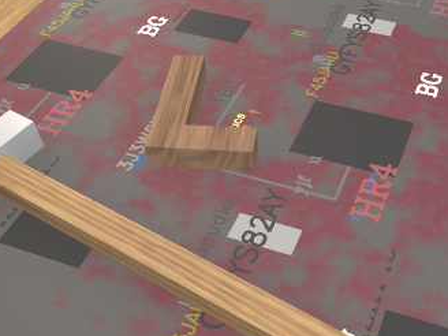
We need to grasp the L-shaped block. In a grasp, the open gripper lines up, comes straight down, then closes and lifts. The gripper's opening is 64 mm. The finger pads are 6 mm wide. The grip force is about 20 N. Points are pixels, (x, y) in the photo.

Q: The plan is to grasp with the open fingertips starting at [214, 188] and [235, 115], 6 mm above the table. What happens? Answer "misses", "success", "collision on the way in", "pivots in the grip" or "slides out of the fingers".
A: success
